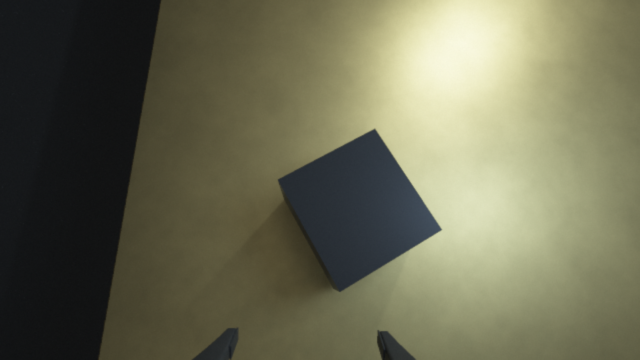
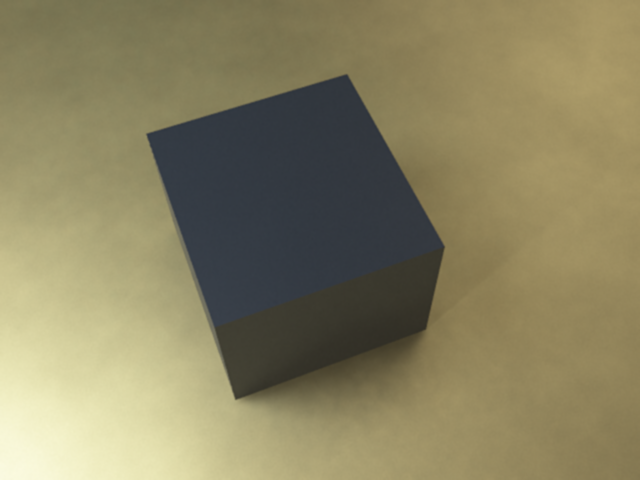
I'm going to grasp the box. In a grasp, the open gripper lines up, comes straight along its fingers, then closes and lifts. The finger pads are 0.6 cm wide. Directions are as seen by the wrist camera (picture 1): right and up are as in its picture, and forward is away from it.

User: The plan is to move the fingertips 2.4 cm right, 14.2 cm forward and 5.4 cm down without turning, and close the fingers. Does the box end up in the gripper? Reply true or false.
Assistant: false

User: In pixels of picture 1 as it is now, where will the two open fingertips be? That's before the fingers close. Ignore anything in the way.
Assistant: (303, 320) and (377, 322)

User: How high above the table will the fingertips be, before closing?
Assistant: 4.2 cm

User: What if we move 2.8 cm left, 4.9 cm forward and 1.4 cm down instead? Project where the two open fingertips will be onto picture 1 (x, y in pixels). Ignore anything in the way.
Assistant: (212, 319) and (319, 321)

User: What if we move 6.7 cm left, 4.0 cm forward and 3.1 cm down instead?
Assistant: (142, 355) and (254, 357)
